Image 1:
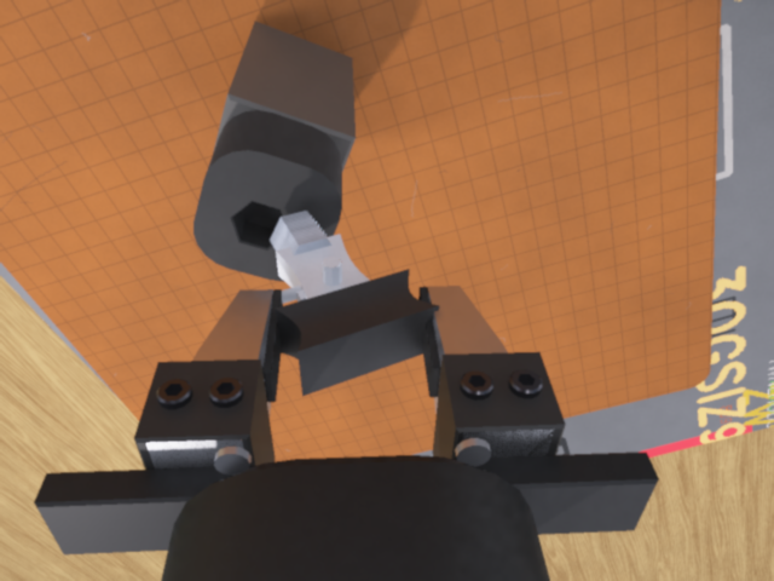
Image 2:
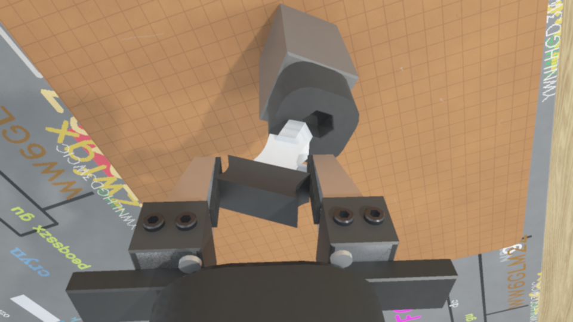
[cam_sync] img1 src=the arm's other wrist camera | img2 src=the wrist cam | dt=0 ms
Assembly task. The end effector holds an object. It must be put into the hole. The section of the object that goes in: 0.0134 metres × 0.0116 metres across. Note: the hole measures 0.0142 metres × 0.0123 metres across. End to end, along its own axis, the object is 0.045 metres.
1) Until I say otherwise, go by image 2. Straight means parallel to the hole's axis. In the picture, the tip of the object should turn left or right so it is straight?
left

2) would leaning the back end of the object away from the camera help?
yes

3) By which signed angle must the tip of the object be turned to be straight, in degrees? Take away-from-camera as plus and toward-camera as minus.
-7°

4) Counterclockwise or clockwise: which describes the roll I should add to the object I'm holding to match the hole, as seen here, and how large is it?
Clockwise, 21°.

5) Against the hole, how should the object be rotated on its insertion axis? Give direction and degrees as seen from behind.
Clockwise 21°
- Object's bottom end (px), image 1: [295, 232]
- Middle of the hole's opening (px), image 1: [260, 226]
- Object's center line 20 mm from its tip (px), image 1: [325, 279]
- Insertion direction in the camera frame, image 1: [-0.06, -0.62, 0.78]
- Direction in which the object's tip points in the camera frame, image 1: [-0.44, -0.59, 0.67]
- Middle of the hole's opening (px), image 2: [318, 125]
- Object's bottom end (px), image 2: [297, 132]
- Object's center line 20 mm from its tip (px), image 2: [280, 159]
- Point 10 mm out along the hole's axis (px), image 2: [321, 139]
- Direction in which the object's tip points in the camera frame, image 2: [0.34, -0.55, 0.76]
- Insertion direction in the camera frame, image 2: [-0.06, -0.62, 0.78]
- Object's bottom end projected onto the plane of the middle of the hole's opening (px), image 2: [296, 126]
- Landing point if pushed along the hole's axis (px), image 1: [296, 223]
